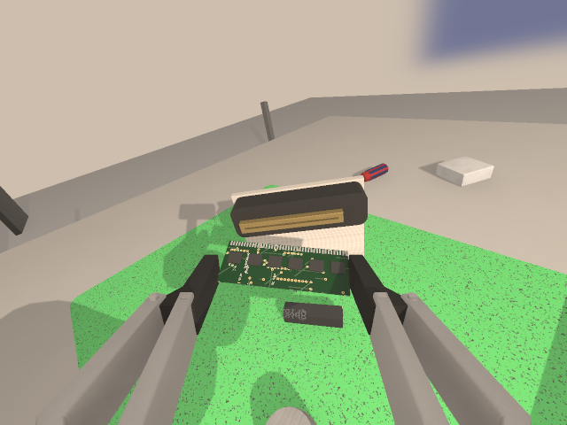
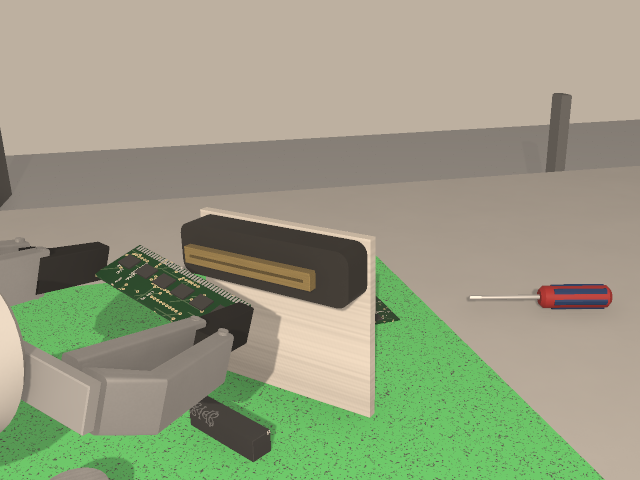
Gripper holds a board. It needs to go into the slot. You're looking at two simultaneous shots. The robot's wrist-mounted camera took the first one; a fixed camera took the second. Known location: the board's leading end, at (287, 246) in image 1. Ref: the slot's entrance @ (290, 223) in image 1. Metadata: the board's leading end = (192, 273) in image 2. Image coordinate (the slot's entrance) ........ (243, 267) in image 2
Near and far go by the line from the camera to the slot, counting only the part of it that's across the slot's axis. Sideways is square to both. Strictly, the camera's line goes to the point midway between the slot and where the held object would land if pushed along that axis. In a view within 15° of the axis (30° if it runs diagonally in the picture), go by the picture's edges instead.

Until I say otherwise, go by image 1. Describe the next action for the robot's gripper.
Tilt the board's tail end 4° right and 15° to the near side, pivoting on its leading end. Roll it 10° counterclockwise, as seen from its tail end. Move the board 1.5 mm right and 11.7 mm to the far side. Then guide it straight in.
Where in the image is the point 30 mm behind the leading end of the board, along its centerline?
(281, 285)
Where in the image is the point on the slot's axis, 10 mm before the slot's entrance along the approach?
(289, 230)
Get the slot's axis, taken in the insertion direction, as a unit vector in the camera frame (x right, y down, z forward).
[0.05, -0.55, 0.83]
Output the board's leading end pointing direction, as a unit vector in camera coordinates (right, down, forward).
[0.13, -0.75, 0.65]
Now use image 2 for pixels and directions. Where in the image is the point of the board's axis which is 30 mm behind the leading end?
(149, 304)
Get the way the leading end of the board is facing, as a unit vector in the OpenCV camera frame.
[0.61, -0.49, 0.62]
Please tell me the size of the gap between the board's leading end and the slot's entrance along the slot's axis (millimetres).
43.5 mm
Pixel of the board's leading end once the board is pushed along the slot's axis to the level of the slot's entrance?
(243, 249)
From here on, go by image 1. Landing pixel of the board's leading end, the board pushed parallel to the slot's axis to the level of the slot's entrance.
(289, 212)
